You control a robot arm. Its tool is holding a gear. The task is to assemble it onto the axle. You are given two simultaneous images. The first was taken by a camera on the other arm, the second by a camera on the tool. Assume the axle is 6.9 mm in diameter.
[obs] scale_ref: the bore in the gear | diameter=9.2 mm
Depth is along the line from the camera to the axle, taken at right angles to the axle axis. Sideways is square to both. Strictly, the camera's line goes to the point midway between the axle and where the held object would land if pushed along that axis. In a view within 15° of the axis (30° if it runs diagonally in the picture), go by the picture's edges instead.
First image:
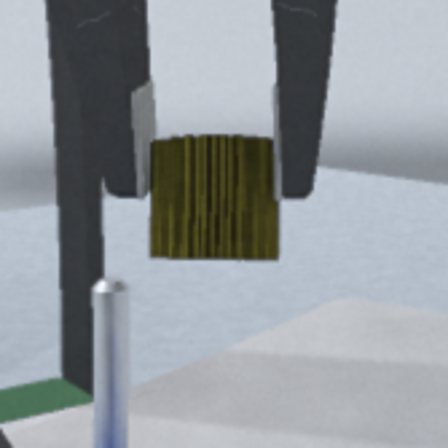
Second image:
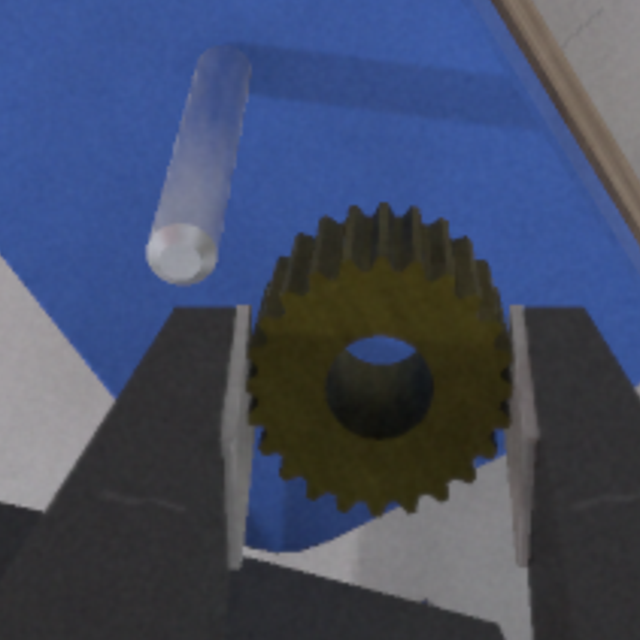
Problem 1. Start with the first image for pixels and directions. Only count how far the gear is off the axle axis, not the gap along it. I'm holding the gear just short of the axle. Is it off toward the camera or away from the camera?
It's off toward the camera.

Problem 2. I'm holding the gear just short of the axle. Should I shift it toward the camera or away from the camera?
I should shift it away from the camera.

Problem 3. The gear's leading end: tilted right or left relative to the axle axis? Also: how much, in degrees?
left, 2°

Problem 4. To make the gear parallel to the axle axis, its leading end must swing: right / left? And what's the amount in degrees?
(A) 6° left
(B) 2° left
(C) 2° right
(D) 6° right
C

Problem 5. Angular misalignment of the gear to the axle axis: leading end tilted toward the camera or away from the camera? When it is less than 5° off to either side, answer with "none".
toward

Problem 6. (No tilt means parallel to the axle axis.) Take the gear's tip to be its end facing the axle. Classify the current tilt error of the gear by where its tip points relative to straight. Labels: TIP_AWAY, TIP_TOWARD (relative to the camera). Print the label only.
TIP_TOWARD

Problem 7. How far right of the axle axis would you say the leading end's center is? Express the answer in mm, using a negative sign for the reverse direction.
18.6

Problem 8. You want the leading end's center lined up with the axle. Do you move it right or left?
left
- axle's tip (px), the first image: (111, 279)
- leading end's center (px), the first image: (214, 260)
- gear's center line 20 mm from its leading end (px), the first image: (215, 144)
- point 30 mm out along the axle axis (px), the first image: (106, 115)
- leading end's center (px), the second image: (381, 318)
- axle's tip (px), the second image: (180, 261)
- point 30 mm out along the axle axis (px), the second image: (139, 439)
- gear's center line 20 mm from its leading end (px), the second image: (379, 387)
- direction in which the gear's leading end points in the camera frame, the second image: [-0.03, -0.17, 0.98]
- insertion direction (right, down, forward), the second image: [-0.03, -0.40, 0.91]
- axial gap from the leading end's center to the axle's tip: 5.1 mm
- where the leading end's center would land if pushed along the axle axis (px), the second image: (382, 292)
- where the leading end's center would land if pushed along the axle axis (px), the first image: (213, 288)
